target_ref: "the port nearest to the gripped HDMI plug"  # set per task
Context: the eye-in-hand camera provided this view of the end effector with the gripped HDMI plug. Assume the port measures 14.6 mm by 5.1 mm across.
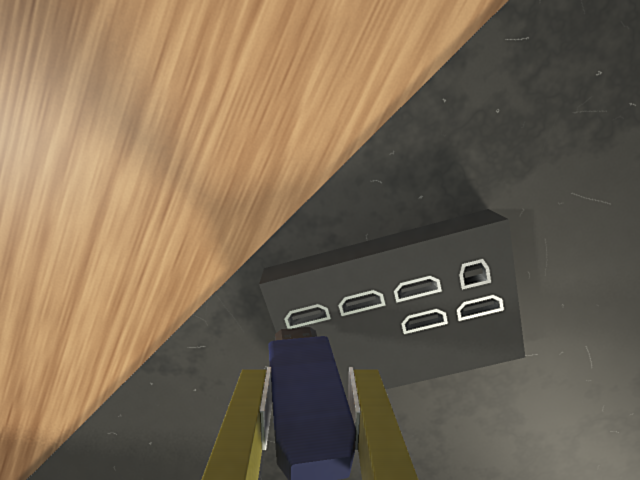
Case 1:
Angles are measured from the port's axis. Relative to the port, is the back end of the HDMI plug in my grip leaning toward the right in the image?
Yes

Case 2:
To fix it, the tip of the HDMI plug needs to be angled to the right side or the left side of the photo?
It needs to be angled to the right side.

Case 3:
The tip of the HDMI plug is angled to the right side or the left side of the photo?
It is angled to the left side.

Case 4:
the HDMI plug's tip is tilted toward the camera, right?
yes

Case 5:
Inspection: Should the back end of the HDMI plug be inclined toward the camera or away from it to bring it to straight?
The back end should be inclined 5° toward the camera.

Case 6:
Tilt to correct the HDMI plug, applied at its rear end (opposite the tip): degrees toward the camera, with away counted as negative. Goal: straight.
5°

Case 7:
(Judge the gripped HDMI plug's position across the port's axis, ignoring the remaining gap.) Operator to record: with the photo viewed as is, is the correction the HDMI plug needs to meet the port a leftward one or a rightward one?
Rightward

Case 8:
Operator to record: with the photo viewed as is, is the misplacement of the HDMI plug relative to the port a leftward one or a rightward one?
Leftward

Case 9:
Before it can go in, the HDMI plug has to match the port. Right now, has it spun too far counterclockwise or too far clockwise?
clockwise

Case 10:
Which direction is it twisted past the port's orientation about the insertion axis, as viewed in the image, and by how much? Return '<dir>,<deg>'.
clockwise,16

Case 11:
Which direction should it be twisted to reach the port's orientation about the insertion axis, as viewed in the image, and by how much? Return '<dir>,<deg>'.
counterclockwise,16
